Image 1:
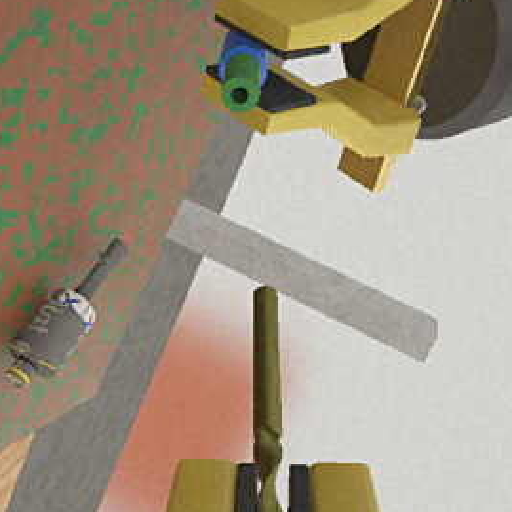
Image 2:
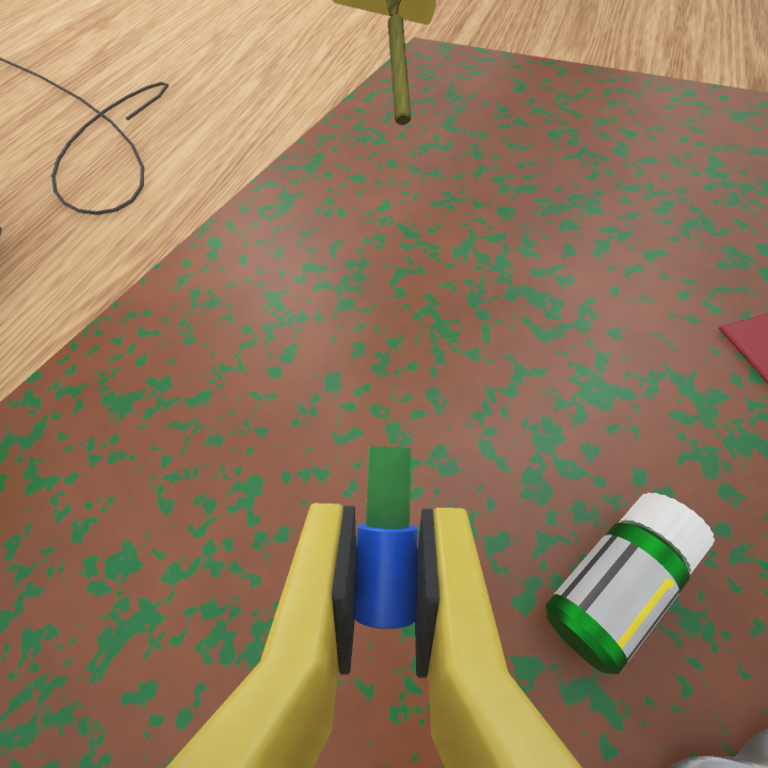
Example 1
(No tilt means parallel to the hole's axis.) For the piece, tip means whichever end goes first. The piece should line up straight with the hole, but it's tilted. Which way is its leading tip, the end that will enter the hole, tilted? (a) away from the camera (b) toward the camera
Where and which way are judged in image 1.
b
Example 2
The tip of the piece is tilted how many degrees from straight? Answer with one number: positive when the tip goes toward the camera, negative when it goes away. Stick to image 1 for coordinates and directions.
+6°
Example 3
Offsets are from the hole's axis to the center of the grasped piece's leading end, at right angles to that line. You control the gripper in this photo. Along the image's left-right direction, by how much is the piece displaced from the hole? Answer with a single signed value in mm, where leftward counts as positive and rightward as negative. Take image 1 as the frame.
-7 mm
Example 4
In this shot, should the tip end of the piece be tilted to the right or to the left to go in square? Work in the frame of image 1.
It should be tilted to the right.
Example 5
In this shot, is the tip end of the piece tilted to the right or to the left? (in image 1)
It's tilted to the left.
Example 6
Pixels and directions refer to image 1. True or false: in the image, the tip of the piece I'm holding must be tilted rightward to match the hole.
True
